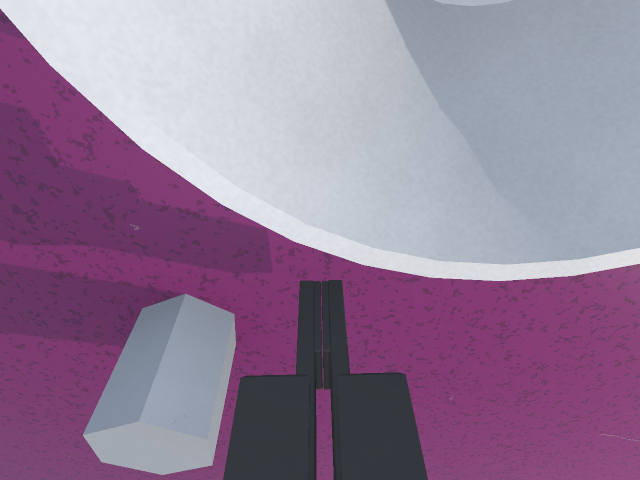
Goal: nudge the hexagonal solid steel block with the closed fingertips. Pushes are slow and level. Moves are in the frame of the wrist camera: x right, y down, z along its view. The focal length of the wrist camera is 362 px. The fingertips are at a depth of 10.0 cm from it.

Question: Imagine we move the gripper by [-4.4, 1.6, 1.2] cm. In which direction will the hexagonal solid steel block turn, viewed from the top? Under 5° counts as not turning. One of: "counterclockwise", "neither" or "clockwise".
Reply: counterclockwise

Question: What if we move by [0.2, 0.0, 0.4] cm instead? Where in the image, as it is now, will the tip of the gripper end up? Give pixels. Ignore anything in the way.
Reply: [327, 298]
